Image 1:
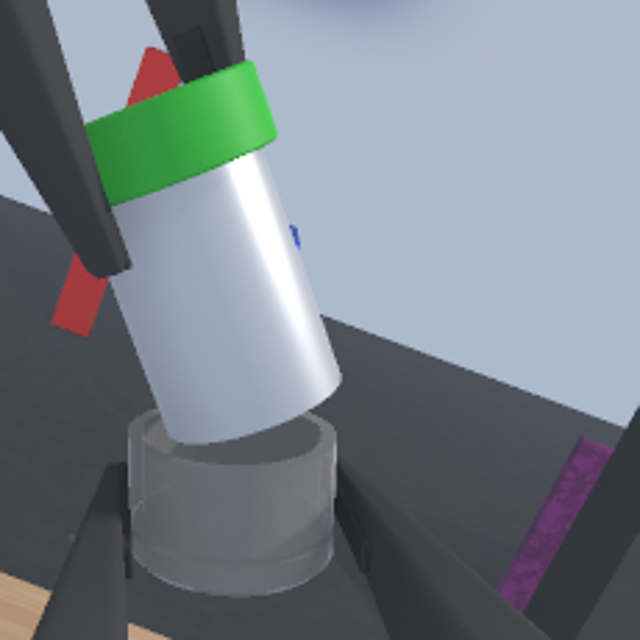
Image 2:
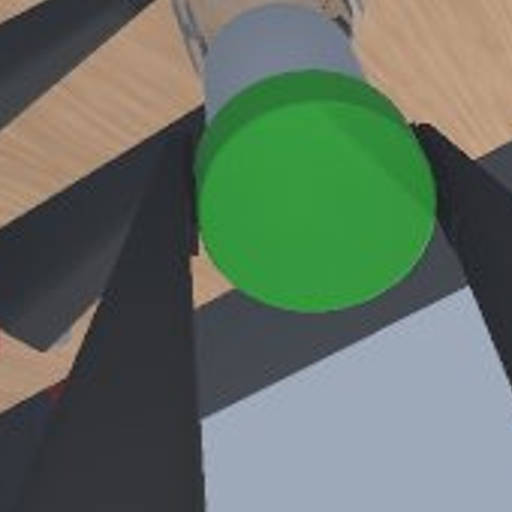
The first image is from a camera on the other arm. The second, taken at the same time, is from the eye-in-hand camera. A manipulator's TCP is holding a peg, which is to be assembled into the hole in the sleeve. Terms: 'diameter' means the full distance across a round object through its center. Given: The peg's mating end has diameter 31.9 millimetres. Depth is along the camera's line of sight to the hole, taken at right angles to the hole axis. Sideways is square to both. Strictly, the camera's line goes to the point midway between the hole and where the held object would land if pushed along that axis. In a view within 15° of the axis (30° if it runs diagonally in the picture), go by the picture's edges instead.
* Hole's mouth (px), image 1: [230, 431]
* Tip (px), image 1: [253, 403]
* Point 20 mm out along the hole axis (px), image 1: [232, 325]
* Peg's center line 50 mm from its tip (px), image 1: [155, 135]
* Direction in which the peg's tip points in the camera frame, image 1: [0.36, 0.92, 0.18]
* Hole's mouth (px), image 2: [277, 33]
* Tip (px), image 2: [279, 74]
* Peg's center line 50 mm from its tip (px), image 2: [311, 193]
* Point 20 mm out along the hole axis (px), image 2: [305, 95]
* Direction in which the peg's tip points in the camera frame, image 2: [0.03, -0.33, 0.94]
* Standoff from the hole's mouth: 6.8 mm
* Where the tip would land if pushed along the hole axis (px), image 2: [270, 54]
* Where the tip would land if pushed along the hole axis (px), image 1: [252, 439]
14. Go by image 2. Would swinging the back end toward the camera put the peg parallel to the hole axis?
No
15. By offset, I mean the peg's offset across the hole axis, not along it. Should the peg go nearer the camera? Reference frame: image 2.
Yes
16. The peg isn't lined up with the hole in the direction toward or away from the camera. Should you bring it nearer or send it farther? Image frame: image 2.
Nearer
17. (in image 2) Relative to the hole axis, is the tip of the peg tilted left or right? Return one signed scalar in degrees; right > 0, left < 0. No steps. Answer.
3.2
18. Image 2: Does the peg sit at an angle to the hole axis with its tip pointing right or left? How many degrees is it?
Right, 3.2°
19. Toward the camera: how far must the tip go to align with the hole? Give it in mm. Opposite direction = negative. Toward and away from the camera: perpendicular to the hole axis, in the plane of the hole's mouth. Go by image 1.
-3.9
